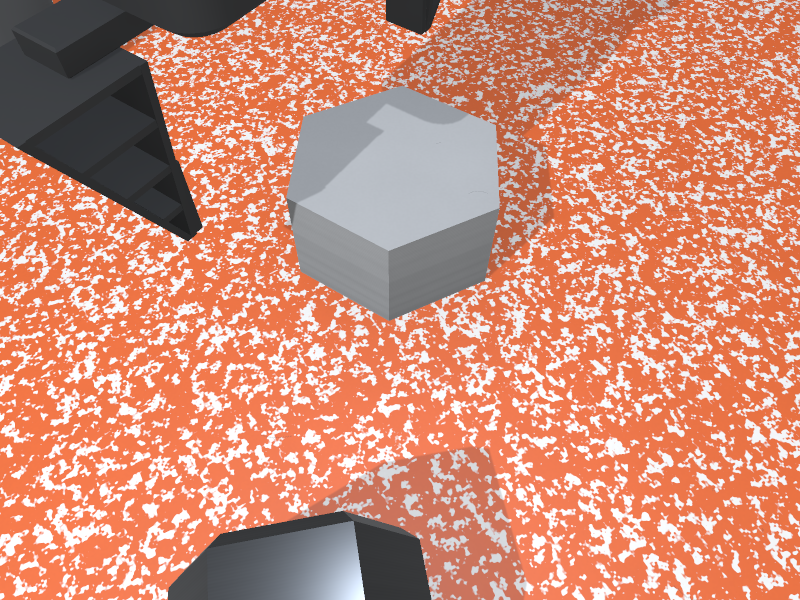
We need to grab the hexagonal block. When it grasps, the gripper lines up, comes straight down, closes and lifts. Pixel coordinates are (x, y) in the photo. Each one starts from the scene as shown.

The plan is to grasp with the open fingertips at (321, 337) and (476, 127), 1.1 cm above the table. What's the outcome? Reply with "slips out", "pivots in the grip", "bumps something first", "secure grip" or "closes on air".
secure grip

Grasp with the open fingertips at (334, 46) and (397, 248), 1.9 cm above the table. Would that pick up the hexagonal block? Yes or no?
No

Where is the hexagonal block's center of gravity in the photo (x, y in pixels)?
(395, 200)

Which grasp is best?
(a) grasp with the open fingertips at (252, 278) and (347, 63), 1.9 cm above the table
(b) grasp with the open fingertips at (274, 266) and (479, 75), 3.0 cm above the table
(b)

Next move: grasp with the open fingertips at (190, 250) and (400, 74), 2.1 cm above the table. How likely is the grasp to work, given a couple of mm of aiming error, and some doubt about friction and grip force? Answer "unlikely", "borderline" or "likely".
unlikely

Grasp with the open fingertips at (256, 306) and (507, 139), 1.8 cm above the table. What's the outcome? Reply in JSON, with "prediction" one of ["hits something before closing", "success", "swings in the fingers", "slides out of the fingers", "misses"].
{"prediction": "success"}
